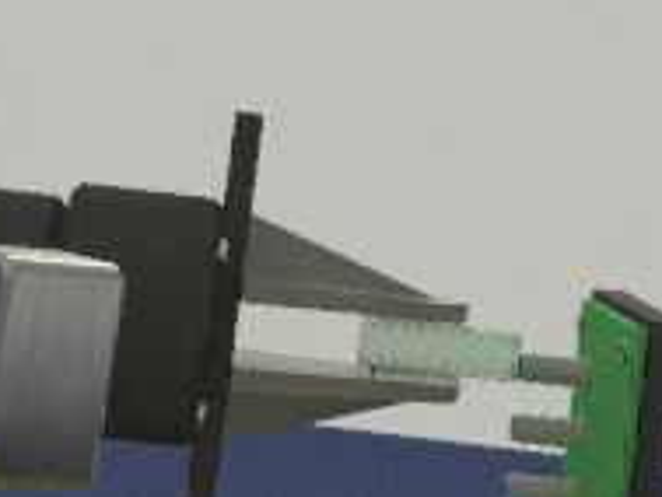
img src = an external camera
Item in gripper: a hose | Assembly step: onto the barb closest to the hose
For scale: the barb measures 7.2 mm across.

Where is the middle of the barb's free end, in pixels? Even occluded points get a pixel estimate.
(519, 366)
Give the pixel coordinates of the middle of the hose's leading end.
(516, 357)
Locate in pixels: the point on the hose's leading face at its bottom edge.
(513, 382)
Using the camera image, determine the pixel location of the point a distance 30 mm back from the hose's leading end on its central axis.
(382, 342)
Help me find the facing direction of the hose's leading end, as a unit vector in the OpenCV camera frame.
[0.99, 0.13, 0.09]
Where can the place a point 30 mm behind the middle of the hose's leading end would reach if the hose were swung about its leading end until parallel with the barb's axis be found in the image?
(382, 342)
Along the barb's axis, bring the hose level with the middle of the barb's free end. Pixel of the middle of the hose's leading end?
(521, 358)
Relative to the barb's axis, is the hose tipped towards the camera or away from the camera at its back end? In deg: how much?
0.0°
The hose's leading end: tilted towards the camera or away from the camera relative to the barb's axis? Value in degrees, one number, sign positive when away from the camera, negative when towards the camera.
0.0
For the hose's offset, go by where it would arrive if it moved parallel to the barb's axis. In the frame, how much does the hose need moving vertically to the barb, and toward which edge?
1.9 mm, toward the bottom edge
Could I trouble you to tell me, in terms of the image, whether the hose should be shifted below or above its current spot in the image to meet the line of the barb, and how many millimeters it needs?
Below, 1.9 mm
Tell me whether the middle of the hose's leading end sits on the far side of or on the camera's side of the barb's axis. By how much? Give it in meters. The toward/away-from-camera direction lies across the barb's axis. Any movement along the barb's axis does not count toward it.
Can't tell exactly from this view: probably between 0.0090 m to the camera's side and 0.0100 m to the far side. I'd look again from closer, or from another side.
